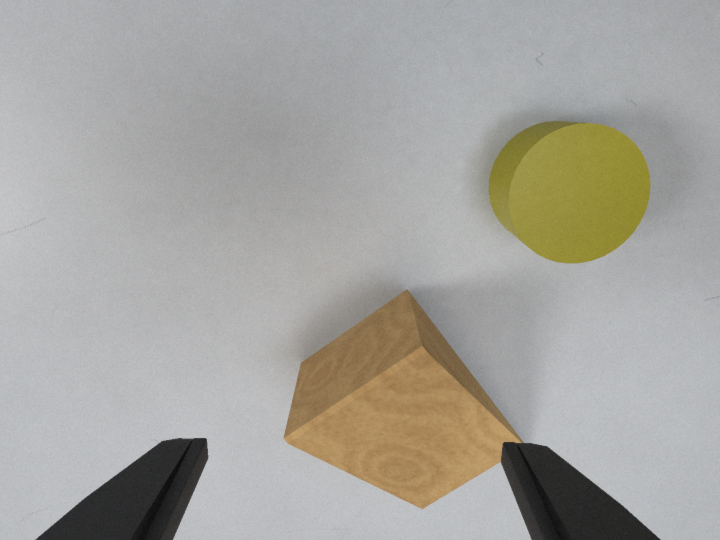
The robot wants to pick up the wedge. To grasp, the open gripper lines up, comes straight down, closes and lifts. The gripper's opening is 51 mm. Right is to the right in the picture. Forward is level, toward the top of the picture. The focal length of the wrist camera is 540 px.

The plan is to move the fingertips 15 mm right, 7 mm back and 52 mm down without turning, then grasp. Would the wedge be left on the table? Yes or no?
Yes

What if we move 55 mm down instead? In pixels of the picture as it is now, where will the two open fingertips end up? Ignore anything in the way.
(262, 325) and (450, 328)

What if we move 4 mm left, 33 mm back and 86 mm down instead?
(271, 380) and (420, 382)

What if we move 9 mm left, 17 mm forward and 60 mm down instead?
(229, 259) and (416, 262)

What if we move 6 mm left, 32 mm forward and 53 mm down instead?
(232, 210) and (434, 213)

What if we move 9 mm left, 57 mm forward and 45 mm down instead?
(200, 104) and (428, 108)
